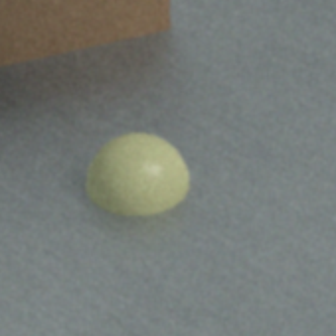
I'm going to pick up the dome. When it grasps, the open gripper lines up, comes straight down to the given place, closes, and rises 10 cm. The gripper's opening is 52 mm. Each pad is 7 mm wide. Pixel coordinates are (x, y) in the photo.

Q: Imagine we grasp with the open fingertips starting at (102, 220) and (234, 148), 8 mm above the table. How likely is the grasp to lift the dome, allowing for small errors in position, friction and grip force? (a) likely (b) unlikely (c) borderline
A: b
